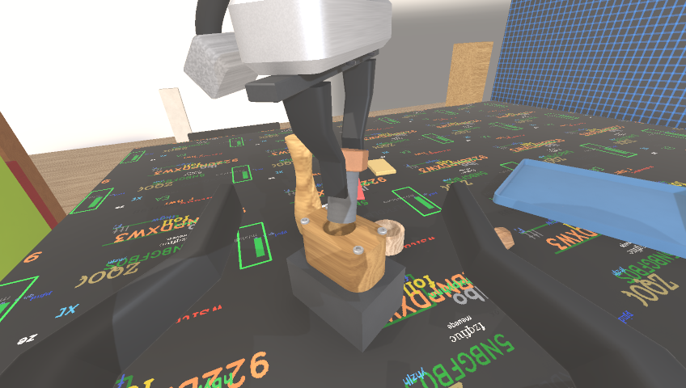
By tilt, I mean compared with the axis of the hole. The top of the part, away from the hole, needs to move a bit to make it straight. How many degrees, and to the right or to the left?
6.2° to the left

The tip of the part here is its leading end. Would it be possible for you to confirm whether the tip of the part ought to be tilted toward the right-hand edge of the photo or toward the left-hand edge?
It ought to be tilted toward the right-hand edge.

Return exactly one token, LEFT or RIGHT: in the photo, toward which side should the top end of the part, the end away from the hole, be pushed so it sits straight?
LEFT

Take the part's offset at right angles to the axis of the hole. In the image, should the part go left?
Yes

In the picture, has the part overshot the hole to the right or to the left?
It has overshot to the right.

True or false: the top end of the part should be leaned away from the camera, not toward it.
False

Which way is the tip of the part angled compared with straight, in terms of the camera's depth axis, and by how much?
Toward the camera, 15.2°

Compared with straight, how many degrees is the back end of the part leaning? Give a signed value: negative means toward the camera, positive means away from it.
+15.2°

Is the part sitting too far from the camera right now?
Yes

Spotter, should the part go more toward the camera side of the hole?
Yes

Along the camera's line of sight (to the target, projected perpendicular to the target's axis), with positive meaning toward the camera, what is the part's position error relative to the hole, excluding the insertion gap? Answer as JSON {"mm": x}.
{"mm": -2.0}
